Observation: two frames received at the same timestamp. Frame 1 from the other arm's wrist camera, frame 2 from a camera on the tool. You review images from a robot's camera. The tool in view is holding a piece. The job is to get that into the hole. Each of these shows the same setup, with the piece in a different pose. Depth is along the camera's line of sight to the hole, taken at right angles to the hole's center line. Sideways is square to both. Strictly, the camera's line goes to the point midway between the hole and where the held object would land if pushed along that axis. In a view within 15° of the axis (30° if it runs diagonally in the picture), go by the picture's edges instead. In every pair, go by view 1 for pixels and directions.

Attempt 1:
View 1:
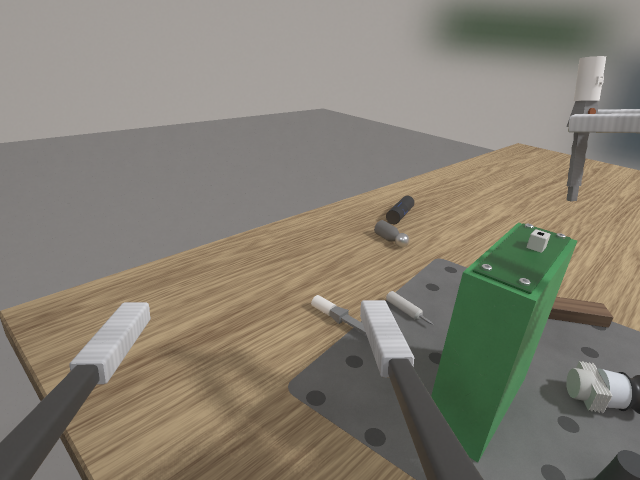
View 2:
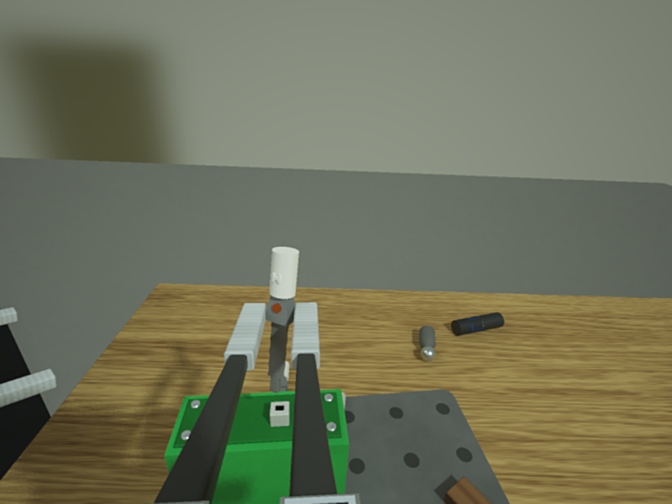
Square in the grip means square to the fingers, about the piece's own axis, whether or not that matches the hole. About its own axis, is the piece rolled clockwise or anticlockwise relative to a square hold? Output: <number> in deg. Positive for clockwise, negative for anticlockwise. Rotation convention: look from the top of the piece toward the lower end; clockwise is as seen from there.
28

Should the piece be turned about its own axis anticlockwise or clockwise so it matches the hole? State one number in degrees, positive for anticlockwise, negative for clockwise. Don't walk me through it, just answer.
30
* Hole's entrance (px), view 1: (540, 233)

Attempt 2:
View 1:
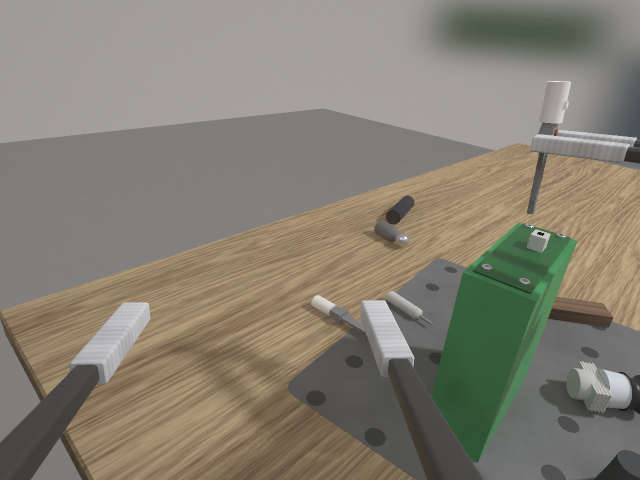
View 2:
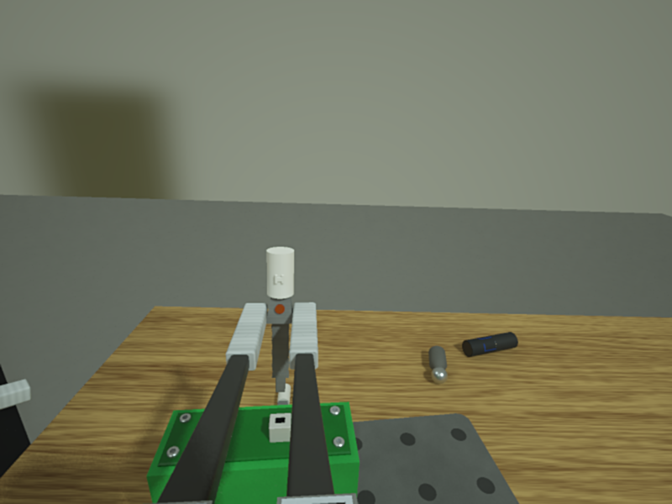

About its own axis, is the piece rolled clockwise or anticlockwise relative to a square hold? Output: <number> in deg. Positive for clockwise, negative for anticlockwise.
0

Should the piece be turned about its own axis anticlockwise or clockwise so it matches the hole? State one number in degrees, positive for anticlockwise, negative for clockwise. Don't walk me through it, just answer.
2
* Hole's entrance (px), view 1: (540, 233)

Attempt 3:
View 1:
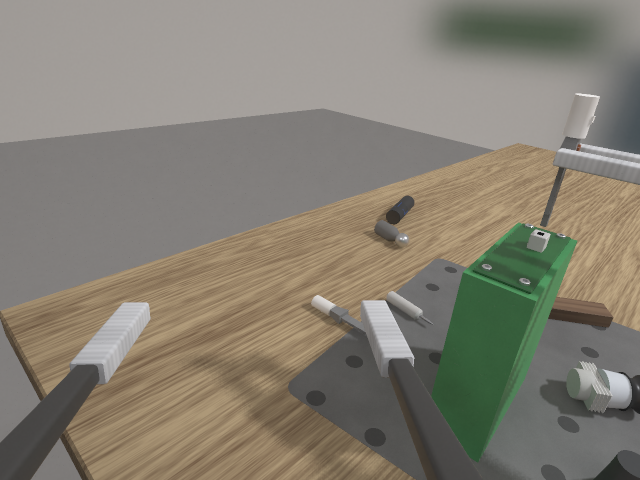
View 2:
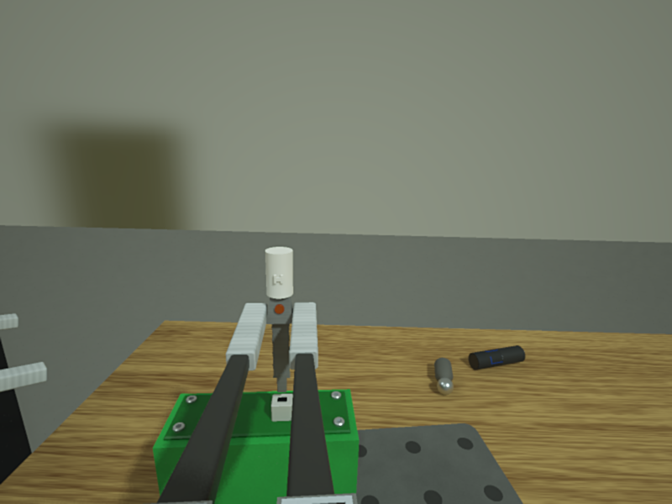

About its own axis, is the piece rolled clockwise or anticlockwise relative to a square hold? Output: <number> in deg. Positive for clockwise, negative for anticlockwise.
0

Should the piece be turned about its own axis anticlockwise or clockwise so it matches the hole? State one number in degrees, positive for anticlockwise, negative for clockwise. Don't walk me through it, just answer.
0
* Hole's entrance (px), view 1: (540, 233)
